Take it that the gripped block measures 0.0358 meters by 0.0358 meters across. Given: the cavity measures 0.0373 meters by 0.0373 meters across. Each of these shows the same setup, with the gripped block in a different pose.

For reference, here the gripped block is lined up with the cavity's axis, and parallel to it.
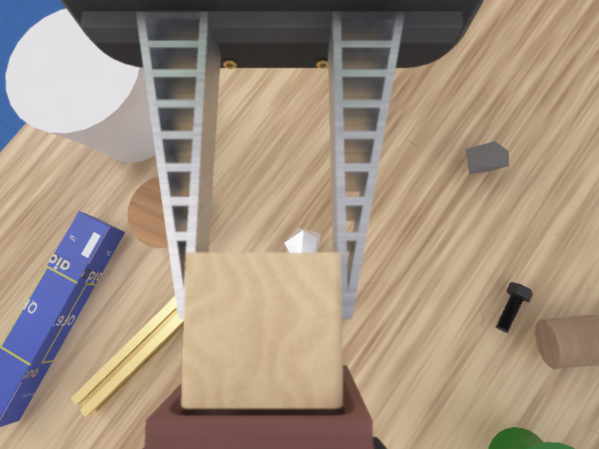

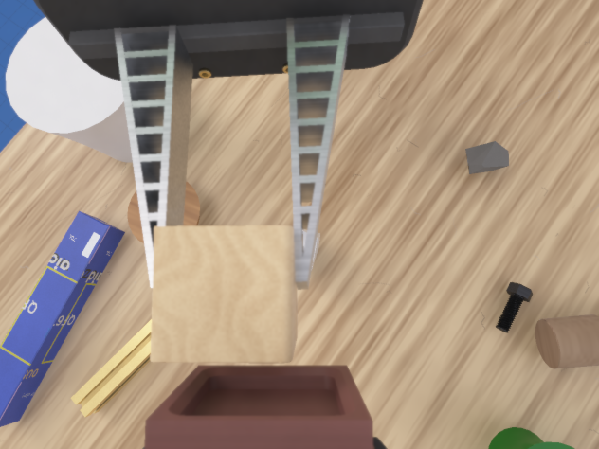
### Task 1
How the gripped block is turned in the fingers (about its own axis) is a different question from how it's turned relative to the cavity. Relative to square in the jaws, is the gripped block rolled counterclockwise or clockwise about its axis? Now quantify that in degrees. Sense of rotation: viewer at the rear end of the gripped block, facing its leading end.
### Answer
0 degrees

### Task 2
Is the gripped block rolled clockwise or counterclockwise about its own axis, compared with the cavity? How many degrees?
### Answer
clockwise, 2 degrees

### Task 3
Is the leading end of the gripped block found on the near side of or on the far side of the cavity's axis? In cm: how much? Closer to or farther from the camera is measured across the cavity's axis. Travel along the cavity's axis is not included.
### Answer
far side, 1.27 cm

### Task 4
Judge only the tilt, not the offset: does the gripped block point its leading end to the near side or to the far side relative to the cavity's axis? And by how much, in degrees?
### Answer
0 degrees

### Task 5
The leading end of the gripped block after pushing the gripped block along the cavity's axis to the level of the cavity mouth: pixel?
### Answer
(232, 375)

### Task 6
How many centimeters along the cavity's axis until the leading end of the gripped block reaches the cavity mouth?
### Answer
0.76 cm

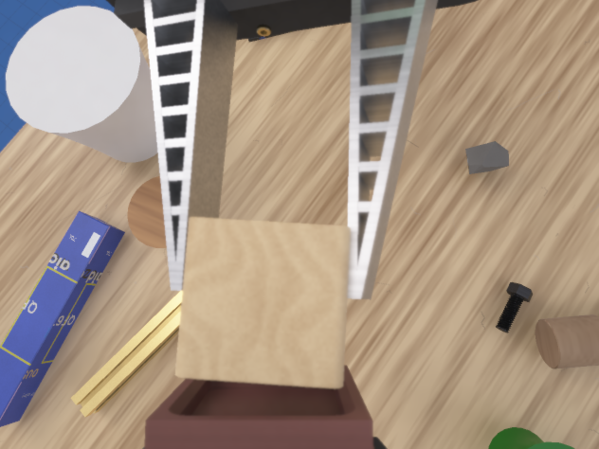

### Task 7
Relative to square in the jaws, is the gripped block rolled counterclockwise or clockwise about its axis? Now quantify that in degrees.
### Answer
counterclockwise, 17 degrees

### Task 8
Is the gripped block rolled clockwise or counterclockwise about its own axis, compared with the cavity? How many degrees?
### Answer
clockwise, 1 degree

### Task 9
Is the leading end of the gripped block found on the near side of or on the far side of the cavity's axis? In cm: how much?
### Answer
near side, 0.49 cm

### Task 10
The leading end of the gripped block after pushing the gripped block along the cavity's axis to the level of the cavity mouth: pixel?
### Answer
(265, 392)

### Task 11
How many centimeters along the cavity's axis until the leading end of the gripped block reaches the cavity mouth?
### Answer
0.71 cm

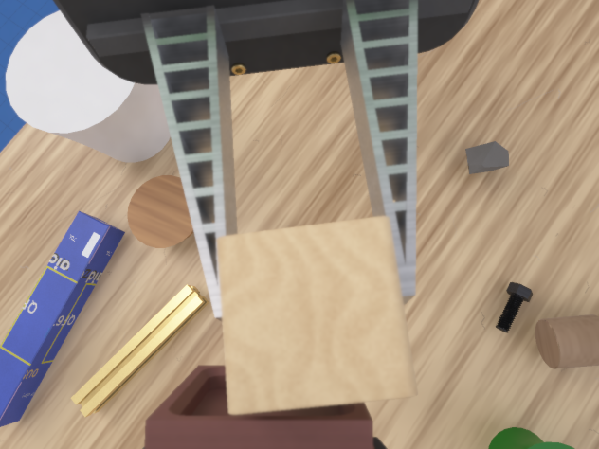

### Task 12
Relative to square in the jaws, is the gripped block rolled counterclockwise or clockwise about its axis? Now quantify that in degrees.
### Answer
clockwise, 3 degrees

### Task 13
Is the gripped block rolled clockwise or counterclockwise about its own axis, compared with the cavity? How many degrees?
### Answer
clockwise, 5 degrees

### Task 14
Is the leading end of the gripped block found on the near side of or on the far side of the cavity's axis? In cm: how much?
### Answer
near side, 1.56 cm

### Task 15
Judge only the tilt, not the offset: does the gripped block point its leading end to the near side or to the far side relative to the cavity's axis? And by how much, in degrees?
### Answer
near side, 7 degrees

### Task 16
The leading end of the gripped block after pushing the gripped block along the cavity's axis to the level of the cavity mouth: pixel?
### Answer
(324, 407)

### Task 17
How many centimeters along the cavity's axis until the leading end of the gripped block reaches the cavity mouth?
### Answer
0.40 cm

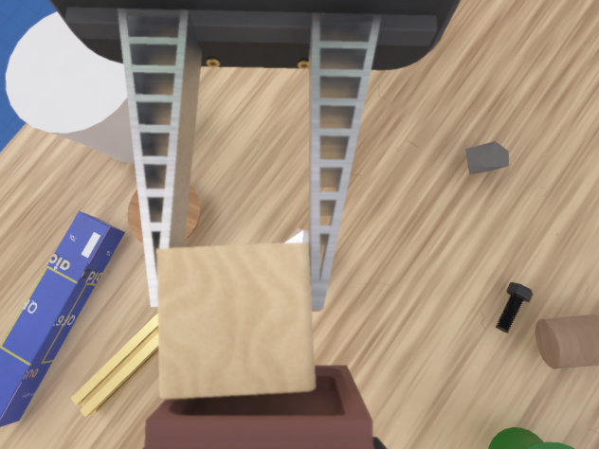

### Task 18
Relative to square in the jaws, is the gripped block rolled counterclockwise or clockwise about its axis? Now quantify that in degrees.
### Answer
0 degrees

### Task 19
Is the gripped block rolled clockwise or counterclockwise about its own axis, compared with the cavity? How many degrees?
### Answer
counterclockwise, 1 degree

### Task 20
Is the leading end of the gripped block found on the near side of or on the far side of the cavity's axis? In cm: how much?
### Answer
far side, 0.39 cm

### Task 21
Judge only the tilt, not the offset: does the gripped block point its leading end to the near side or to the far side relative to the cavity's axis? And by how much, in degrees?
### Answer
far side, 2 degrees

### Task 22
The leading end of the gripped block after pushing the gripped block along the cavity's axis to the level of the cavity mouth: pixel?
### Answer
(245, 383)

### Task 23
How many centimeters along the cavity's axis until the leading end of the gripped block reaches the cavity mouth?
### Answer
0.28 cm

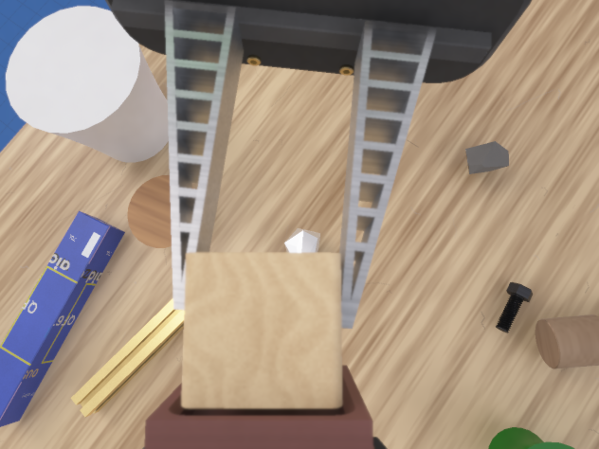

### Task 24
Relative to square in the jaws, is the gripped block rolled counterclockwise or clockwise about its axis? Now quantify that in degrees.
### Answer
0 degrees

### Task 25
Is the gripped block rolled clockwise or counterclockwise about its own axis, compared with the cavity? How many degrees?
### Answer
0 degrees

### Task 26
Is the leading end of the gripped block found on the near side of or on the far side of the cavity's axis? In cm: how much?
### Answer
far side, 0.01 cm

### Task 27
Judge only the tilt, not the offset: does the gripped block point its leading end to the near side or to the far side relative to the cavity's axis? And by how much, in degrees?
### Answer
0 degrees

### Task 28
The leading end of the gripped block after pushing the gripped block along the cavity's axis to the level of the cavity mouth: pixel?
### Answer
(267, 386)

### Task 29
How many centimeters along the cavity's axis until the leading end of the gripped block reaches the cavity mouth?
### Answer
0.03 cm

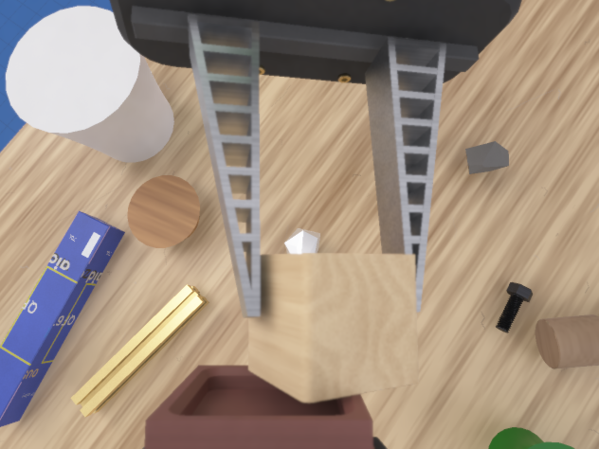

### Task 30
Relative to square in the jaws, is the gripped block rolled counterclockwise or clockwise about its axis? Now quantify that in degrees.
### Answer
counterclockwise, 16 degrees

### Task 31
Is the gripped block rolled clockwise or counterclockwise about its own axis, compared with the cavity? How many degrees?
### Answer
counterclockwise, 29 degrees

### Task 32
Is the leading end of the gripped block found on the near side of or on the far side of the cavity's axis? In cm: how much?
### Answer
far side, 0.95 cm

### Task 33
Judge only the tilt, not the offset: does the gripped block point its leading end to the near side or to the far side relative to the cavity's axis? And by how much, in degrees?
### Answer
0 degrees

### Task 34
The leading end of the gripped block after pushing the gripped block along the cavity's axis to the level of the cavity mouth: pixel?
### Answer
(329, 377)

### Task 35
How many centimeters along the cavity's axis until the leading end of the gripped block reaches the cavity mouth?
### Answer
0.04 cm

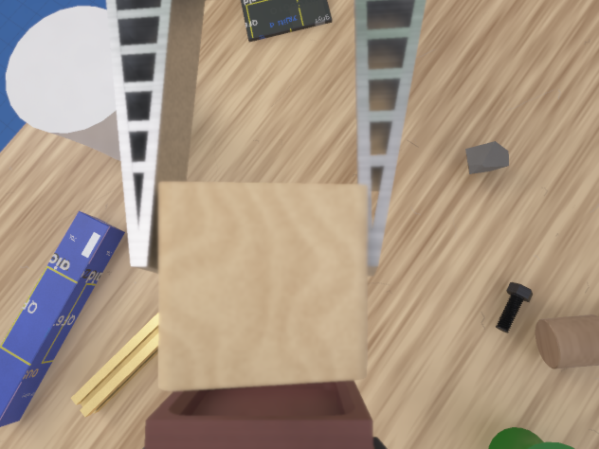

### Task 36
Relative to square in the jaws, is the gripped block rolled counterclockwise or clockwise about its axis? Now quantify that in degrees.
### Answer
counterclockwise, 16 degrees

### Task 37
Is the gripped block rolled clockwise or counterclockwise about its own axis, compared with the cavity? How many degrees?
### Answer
counterclockwise, 9 degrees

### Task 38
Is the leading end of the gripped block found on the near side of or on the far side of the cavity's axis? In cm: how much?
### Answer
near side, 2.29 cm

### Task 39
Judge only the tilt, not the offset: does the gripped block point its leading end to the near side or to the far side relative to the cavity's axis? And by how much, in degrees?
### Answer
far side, 6 degrees

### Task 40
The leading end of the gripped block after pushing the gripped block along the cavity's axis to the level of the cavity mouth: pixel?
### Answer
(259, 419)

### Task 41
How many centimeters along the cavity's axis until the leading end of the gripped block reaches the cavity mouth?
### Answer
1.36 cm
